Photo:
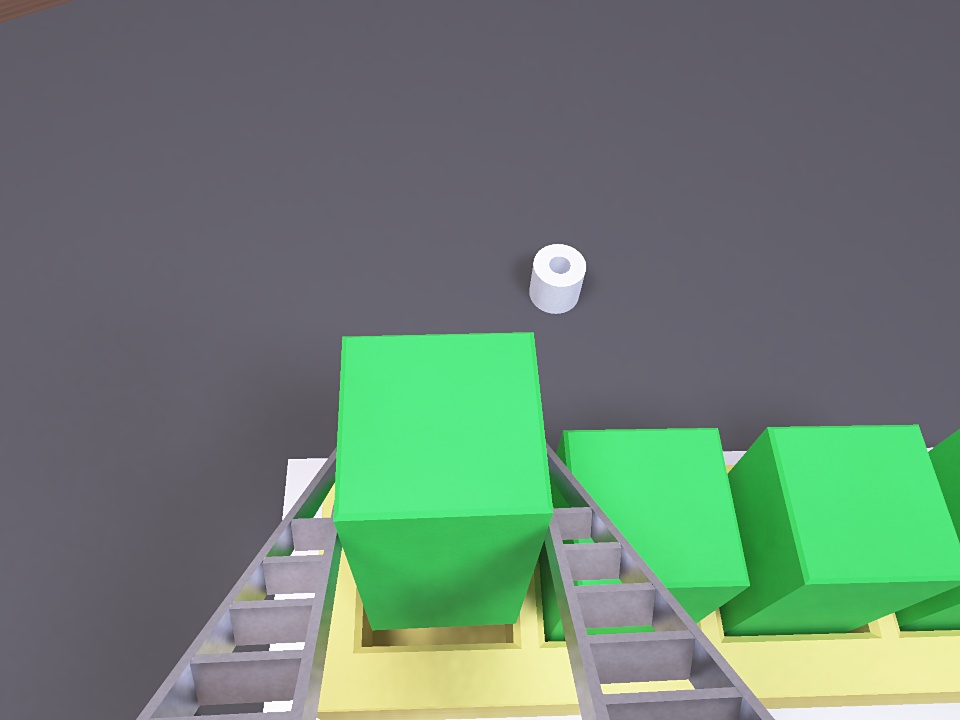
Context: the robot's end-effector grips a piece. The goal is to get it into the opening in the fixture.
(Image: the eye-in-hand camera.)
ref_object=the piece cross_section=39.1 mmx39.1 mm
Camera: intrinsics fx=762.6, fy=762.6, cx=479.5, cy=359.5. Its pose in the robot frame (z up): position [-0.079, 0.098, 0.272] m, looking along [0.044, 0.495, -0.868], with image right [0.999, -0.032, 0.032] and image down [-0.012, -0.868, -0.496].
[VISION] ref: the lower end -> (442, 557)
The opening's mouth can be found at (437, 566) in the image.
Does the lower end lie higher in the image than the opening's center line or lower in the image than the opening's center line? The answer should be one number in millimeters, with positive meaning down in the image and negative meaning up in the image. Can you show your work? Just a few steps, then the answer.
Lower end at (442, 557), opening at (437, 566)
Gap along the axis ≈ 7.0 mm
Pushed straight in, it lands at (442, 563)
Its miss has a component of 3.1 px up in the image
Scale that way ≈ 3.4 px/mm
Offset = 3.1 / 3.4 = 0.9 mm
=> -0.9
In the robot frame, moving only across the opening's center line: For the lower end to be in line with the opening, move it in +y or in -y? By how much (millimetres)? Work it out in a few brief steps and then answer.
Move right ≈ -1.5 mm, along [1.00, -0.03, 0.00]
Move down in the image ≈ 0.9 mm, along [-0.03, -1.00, 0.00]
y: -1.5 × -0.03 + 0.9 × -1.0 = -0.9 mm
=> 0.9 mm -y
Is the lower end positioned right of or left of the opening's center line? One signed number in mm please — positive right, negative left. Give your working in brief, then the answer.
Lower end at (442, 557), opening at (437, 566)
Gap along the axis ≈ 7.0 mm
Pushed straight in, it lands at (442, 563)
Its miss has a component of 5.2 px right
Scale that way ≈ 3.4 px/mm
Offset = 5.2 / 3.4 = 1.5 mm
=> 1.5
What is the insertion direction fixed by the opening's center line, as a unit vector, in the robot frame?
[0.00, 0.00, -1.00]
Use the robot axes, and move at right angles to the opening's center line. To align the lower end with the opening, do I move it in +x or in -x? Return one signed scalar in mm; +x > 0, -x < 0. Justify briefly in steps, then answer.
Move right ≈ -1.5 mm, along [1.00, -0.03, 0.00]
Move down in the image ≈ 0.9 mm, along [-0.03, -1.00, 0.00]
x: -1.5 × 1.0 + 0.9 × -0.03 = -1.5 mm
=> -1.5
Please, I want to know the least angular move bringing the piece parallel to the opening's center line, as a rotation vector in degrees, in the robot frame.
[2, 0, 0]
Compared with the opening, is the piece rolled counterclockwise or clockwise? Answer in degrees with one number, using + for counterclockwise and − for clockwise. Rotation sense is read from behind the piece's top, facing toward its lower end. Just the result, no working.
1
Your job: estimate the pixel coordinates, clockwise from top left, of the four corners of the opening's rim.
(367, 498), (506, 495), (514, 641), (360, 645)
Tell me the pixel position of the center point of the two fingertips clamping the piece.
(441, 449)
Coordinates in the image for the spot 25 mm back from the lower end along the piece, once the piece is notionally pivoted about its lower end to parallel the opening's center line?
(441, 531)
